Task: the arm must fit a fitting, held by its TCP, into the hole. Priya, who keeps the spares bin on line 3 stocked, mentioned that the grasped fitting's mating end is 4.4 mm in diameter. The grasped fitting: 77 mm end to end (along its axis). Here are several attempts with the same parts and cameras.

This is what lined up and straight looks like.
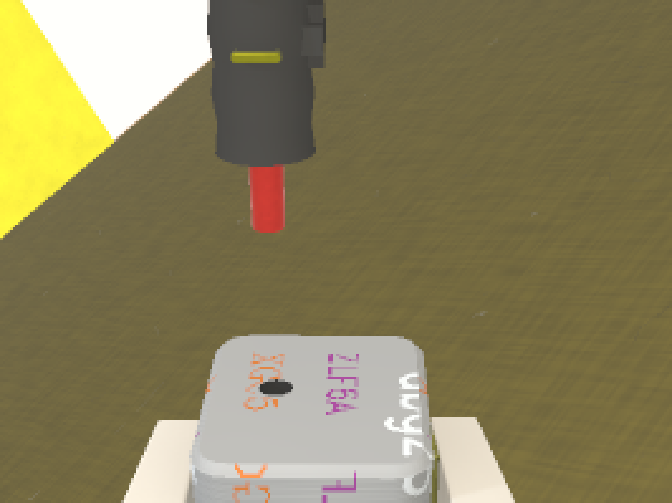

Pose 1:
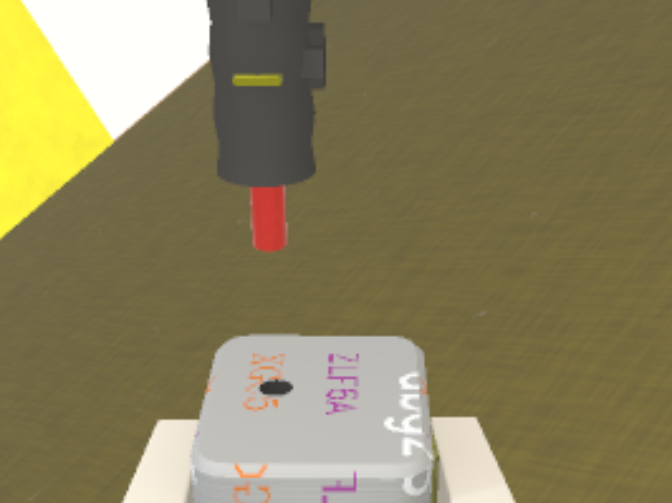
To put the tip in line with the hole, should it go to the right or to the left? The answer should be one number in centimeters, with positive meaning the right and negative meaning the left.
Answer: 0.00

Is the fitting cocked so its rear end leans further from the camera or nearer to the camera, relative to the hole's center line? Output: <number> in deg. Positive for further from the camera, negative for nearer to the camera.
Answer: 0

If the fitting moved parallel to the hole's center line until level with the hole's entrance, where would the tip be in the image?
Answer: (276, 387)

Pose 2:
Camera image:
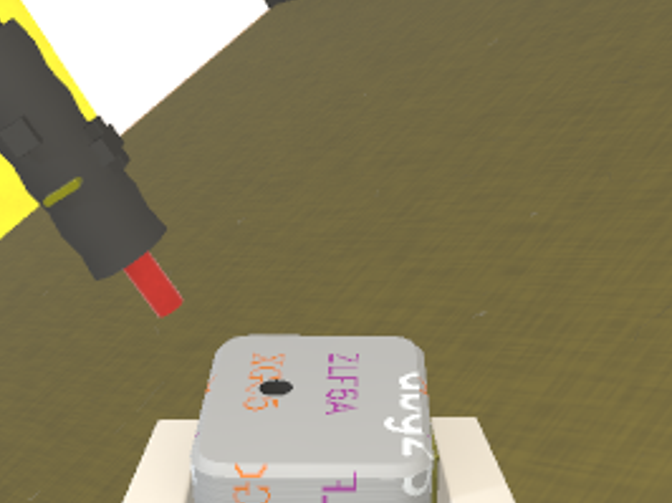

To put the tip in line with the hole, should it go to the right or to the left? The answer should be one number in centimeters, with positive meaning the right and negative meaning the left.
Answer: 1.40

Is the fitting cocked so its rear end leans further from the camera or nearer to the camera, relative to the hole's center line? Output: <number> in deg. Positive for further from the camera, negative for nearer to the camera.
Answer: 5

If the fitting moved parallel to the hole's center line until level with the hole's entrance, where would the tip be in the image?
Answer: (176, 359)

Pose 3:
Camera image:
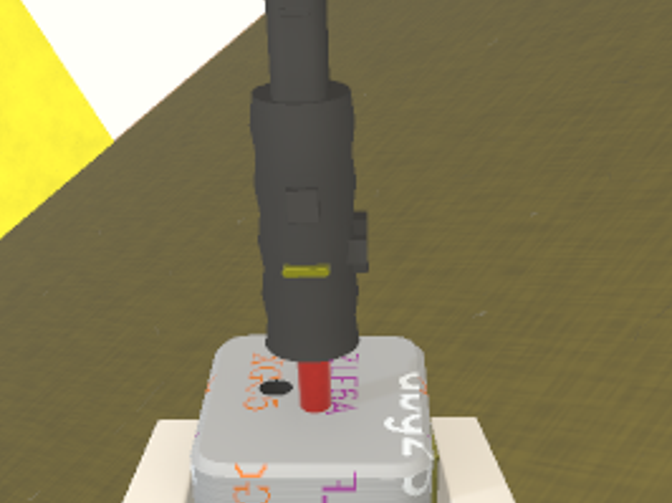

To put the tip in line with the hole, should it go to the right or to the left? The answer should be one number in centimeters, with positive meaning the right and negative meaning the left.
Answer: -0.54

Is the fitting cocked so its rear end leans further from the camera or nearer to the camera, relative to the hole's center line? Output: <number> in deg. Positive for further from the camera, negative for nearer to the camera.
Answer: 0

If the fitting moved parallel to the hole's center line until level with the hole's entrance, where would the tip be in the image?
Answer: (315, 406)

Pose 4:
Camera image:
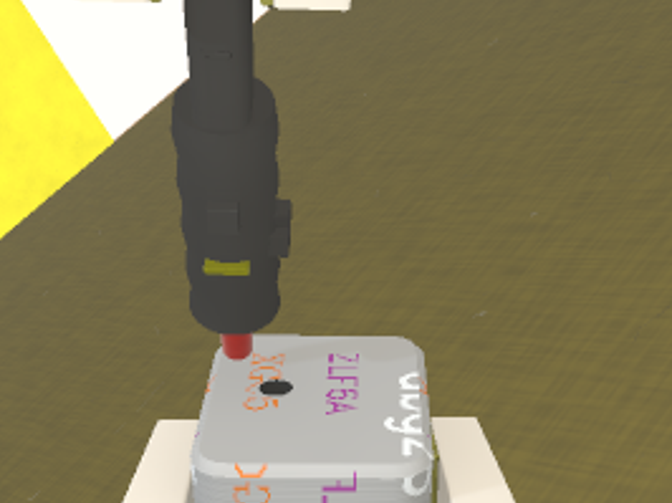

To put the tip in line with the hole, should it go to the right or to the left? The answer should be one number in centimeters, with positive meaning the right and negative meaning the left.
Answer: 0.52

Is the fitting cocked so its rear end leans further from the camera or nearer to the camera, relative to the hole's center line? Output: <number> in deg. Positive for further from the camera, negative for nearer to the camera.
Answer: -22

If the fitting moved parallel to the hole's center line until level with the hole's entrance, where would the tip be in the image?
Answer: (238, 368)

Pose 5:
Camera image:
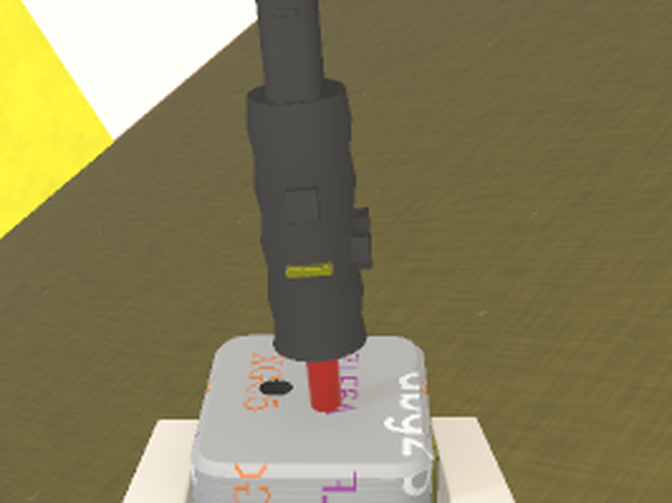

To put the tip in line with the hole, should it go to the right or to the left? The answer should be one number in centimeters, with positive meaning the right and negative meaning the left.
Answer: -0.69

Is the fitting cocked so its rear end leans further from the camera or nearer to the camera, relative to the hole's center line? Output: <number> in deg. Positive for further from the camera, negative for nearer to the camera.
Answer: 0

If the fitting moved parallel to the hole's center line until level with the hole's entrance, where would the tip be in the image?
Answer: (326, 406)

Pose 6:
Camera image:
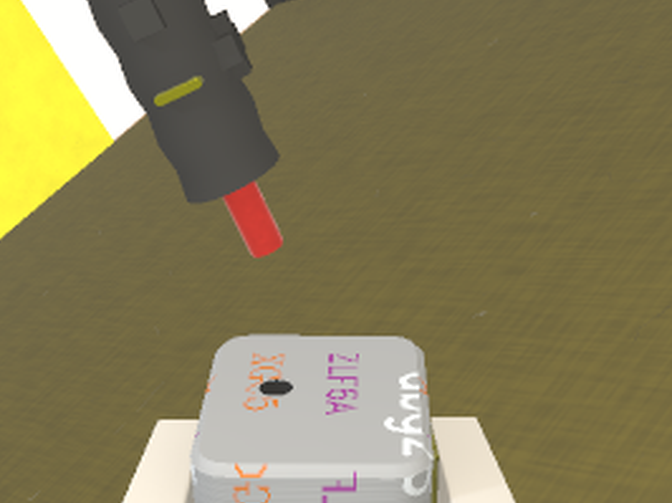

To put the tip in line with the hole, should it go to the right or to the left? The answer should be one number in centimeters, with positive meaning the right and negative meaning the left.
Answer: 0.02

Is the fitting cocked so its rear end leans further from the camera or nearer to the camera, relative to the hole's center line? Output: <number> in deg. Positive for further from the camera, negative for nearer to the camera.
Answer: 2

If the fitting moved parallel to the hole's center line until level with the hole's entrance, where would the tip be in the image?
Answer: (275, 408)

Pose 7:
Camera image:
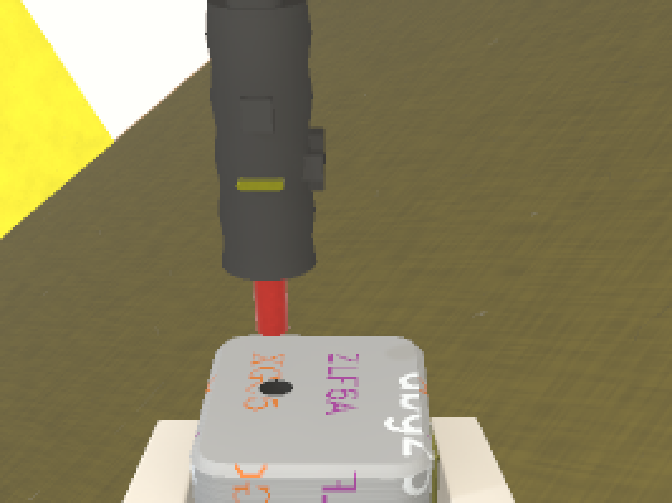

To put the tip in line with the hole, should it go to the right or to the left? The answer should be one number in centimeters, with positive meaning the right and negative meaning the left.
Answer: 0.01

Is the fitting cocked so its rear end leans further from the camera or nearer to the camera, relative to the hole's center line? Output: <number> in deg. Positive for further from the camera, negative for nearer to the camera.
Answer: 0

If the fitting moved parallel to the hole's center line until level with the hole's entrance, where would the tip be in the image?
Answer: (275, 387)
